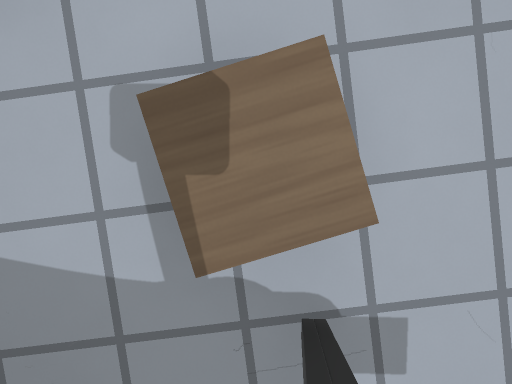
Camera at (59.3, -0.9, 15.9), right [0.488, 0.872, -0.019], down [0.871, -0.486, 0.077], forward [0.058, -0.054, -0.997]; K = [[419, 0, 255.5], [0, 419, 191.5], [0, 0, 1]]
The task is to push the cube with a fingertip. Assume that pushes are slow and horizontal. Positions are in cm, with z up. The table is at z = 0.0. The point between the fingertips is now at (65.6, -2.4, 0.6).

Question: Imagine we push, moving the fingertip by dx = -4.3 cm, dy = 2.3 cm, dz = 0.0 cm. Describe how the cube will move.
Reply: It slides, and turns counterclockwise by about 10° (seen from above).

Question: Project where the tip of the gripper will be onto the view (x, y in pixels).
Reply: (310, 195)
